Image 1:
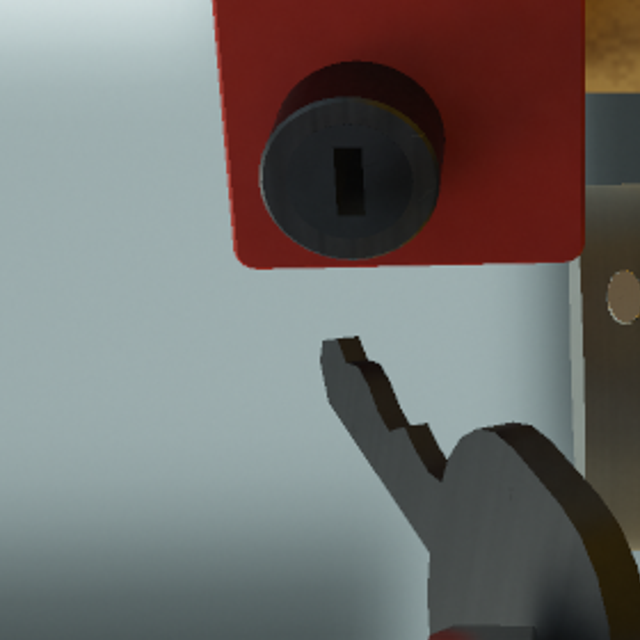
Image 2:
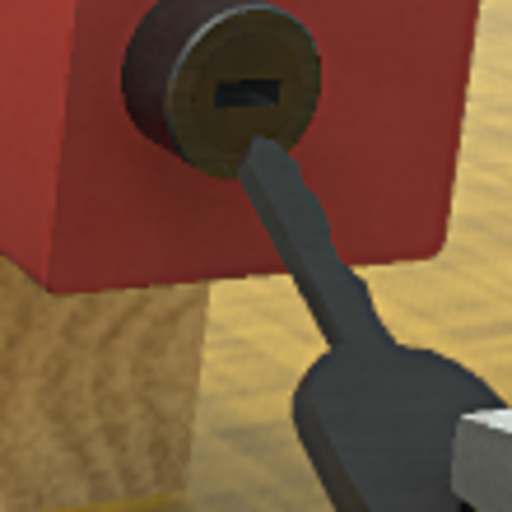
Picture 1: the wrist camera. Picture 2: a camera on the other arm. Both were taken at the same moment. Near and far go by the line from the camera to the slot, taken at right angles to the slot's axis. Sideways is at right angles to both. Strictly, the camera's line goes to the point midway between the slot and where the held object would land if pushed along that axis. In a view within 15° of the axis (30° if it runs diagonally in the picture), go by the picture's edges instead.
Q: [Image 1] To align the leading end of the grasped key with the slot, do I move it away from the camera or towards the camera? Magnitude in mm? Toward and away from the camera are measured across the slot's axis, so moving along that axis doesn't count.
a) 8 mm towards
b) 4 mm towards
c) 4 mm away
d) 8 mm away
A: a
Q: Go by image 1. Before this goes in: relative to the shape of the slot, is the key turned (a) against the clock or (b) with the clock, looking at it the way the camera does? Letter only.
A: b
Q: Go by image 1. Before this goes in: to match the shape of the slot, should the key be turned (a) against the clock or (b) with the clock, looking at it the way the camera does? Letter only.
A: a
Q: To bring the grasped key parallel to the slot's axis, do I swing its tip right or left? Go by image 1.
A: Right
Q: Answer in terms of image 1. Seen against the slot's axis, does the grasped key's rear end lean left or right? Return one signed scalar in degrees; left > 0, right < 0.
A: -28
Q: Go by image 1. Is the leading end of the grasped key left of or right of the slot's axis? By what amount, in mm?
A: 2 mm right
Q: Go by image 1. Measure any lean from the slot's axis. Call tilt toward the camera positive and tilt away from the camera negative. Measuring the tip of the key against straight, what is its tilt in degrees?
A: -8°
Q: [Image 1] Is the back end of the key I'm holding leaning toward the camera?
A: Yes.
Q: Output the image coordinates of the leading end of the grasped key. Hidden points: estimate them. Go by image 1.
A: (331, 349)
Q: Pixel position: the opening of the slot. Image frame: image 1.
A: (349, 181)
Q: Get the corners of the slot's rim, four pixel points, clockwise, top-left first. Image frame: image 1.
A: (333, 147), (361, 147), (365, 215), (337, 216)
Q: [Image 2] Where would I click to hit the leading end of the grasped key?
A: (257, 145)
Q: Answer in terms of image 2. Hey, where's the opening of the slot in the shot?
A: (247, 93)
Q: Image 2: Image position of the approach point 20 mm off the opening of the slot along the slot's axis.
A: (356, 155)
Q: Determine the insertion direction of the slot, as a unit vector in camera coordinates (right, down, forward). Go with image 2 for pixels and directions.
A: [-0.50, -0.25, 0.83]
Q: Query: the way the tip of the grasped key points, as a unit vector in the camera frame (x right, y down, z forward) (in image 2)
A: [-0.38, -0.68, 0.62]
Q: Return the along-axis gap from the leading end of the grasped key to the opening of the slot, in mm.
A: 16
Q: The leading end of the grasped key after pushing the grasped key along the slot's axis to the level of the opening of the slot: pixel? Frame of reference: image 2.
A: (173, 95)
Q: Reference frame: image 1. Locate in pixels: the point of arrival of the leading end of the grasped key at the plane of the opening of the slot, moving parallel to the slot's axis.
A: (351, 257)
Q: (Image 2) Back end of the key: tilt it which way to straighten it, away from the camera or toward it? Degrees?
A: Toward the camera, 14°
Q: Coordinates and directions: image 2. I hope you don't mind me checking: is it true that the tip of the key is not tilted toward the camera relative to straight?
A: No
